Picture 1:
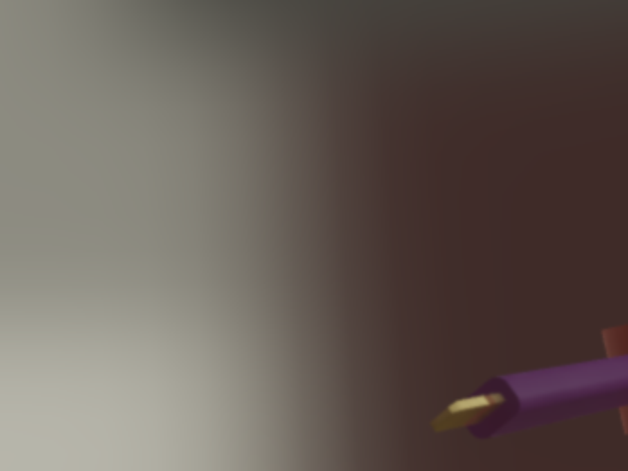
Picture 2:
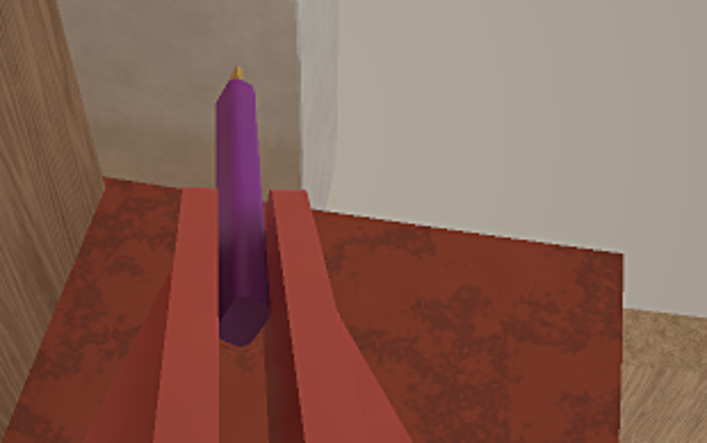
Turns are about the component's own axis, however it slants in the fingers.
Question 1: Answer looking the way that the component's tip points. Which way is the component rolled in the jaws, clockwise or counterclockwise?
clockwise
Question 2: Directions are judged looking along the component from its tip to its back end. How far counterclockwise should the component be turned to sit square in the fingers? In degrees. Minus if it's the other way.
-27.0
